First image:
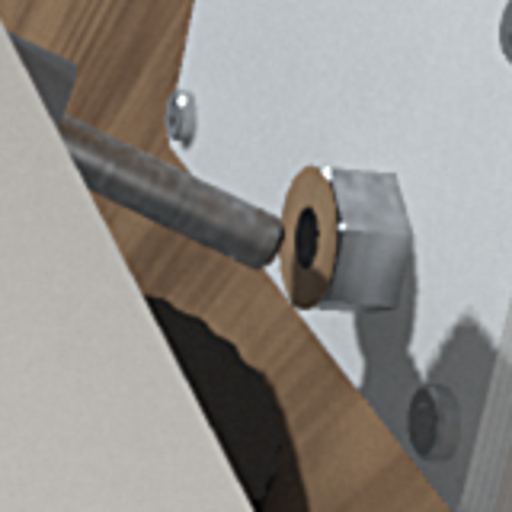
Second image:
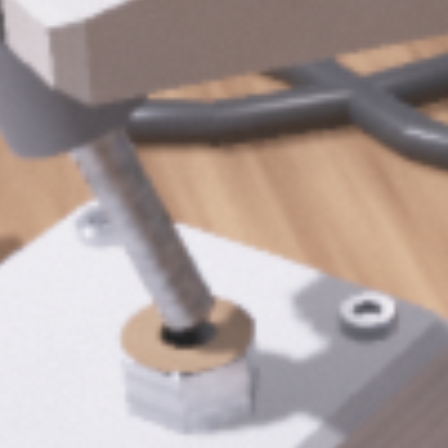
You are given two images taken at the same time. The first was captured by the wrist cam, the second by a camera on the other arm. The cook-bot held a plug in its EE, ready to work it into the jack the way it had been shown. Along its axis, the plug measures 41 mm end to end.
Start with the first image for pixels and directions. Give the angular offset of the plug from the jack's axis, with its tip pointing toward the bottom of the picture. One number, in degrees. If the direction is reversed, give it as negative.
20
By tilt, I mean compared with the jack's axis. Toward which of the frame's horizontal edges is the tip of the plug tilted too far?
Toward the bottom edge
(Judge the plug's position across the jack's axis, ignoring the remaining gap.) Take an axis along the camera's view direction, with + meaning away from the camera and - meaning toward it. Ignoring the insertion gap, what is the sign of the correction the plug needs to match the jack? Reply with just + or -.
-
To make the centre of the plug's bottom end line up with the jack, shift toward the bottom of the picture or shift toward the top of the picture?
Up
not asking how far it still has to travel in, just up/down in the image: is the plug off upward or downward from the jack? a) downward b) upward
a
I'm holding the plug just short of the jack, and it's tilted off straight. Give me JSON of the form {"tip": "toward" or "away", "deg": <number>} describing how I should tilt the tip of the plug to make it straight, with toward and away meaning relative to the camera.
{"tip": "away", "deg": 4}
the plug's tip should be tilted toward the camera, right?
no
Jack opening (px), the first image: (307, 237)
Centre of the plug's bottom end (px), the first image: (274, 247)
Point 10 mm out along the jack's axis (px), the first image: (168, 224)
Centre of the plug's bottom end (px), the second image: (193, 317)
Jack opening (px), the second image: (187, 332)
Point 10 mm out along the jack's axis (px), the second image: (175, 214)
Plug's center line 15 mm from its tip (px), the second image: (100, 147)
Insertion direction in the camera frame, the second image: [0.07, 0.83, 0.56]
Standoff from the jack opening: 2.0 mm
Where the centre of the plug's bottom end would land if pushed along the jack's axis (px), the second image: (196, 340)
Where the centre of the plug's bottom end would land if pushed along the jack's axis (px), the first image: (301, 249)
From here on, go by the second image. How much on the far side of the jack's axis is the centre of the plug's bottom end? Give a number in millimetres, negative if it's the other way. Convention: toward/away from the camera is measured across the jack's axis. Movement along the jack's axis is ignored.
-1.1
